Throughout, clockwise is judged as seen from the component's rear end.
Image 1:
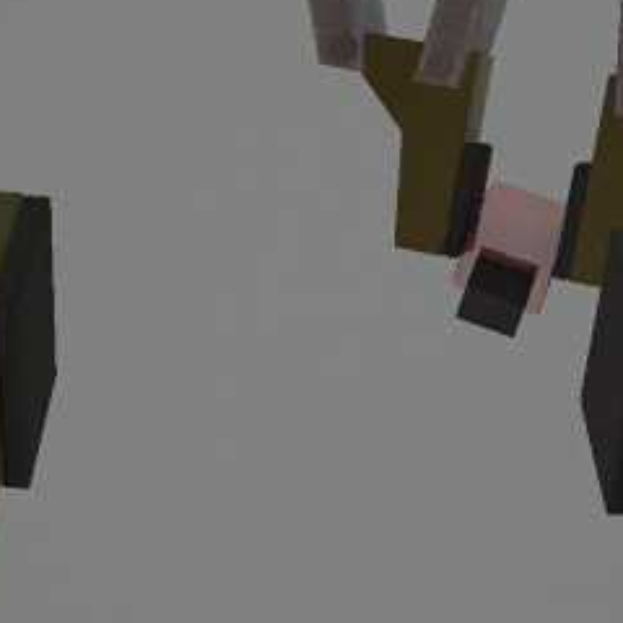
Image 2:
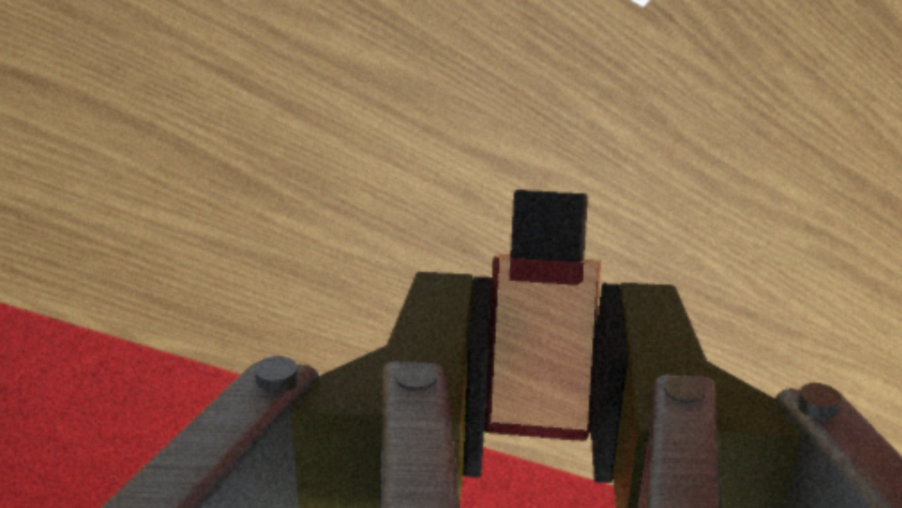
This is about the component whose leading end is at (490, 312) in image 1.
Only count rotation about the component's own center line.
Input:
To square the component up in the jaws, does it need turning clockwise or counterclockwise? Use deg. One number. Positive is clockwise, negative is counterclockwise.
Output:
10
